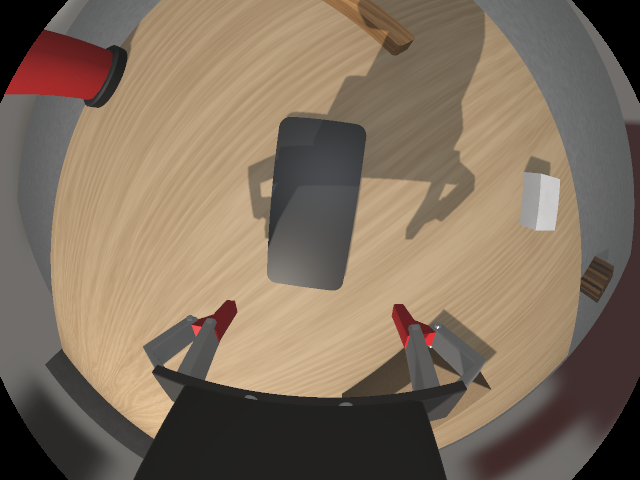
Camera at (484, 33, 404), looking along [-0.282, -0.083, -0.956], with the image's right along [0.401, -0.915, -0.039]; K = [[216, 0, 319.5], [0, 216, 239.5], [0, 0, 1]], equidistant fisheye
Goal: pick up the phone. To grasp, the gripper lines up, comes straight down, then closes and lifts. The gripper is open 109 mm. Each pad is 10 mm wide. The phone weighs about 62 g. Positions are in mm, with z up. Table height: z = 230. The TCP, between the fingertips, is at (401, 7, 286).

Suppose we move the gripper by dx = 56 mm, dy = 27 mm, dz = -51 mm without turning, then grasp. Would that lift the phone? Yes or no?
Yes

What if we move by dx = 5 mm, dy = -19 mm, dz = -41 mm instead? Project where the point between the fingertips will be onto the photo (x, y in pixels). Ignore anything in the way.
(339, 286)

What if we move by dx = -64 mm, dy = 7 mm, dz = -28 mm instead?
(281, 340)

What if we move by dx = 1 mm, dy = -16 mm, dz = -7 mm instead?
(334, 312)

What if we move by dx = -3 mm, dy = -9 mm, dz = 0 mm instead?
(323, 319)

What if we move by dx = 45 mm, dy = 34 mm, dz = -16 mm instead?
(293, 225)

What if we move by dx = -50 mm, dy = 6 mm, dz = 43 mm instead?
(270, 398)

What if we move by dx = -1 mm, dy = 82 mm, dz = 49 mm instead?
(158, 299)
